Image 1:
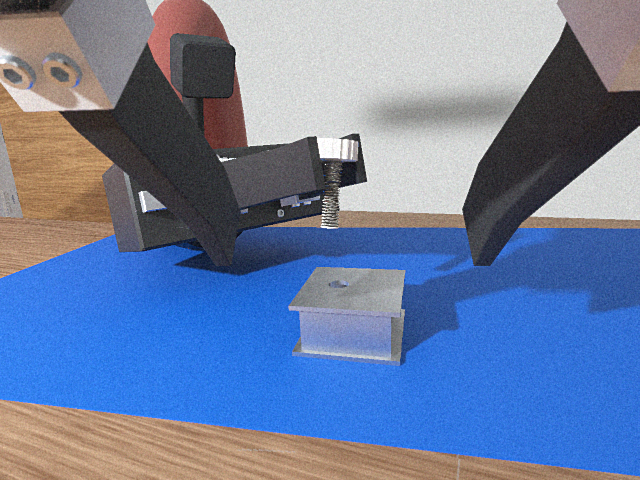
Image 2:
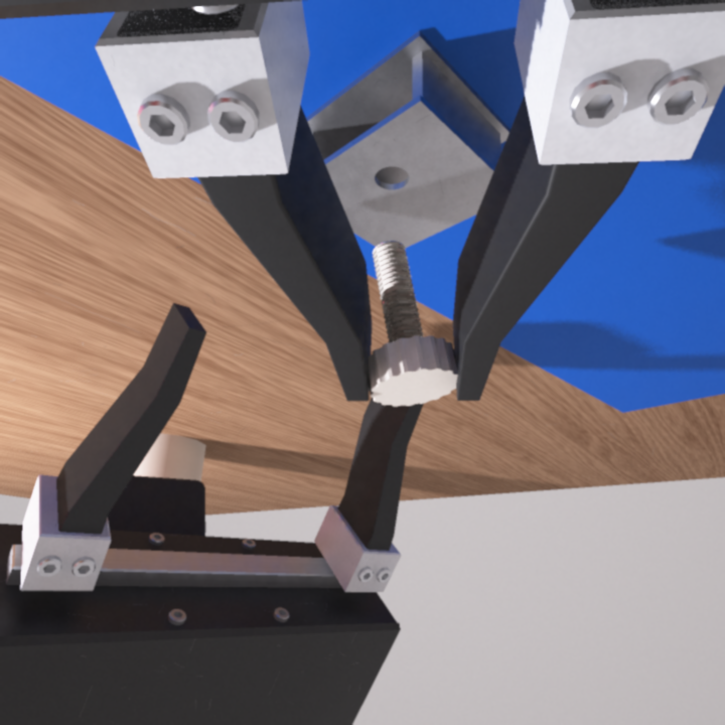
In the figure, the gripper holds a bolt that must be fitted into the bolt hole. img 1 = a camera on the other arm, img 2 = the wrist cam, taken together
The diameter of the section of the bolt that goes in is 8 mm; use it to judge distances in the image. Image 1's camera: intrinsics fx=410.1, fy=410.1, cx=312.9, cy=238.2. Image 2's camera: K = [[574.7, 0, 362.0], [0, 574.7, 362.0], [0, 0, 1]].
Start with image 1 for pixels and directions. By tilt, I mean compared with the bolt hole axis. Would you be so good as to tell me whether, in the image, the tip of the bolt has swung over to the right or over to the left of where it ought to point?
It has swung 6° over to the left.

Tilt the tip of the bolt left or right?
Right

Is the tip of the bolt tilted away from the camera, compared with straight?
No
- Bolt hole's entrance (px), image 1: (338, 284)
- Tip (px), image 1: (329, 227)
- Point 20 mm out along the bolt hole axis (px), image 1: (337, 239)
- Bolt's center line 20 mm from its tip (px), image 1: (332, 179)
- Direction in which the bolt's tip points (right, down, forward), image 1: [-0.06, 0.99, 0.13]
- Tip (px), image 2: (388, 250)
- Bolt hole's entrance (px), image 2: (391, 178)
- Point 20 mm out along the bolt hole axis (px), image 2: (391, 244)
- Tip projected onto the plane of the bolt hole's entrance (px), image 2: (389, 167)
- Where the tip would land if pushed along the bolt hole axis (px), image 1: (331, 281)
